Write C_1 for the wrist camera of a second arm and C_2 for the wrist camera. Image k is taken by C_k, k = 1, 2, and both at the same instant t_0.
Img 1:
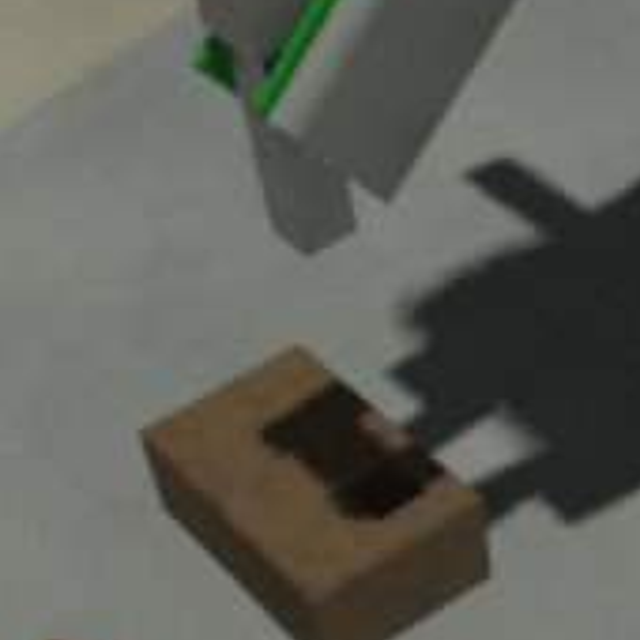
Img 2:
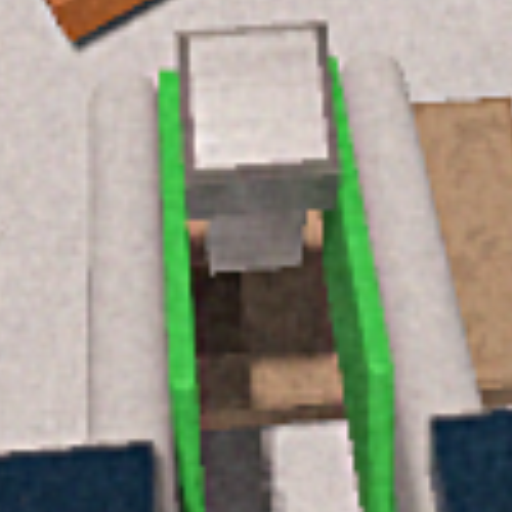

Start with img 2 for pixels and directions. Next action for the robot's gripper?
Shift the grasped square piece 5.4 mm to the left and 0.9 mm toward the bottom of the picture. Then guide it straight in.
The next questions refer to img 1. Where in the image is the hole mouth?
(383, 489)
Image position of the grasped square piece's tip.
(314, 230)
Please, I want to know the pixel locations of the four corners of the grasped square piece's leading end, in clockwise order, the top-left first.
(272, 230), (322, 203), (358, 230), (306, 258)
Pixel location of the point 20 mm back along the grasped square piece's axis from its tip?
(285, 94)
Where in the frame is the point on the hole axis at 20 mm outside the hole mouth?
(365, 388)
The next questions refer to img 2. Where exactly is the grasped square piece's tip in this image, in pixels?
(251, 222)
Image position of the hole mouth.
(199, 310)
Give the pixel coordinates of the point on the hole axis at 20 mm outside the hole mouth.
(197, 278)
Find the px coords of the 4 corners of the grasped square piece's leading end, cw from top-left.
(203, 180), (291, 173), (299, 265), (209, 273)
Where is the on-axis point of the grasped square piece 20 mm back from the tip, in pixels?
(253, 168)
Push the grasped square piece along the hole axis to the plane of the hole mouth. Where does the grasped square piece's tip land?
(246, 302)
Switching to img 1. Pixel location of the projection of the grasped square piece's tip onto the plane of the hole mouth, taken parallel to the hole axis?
(361, 472)
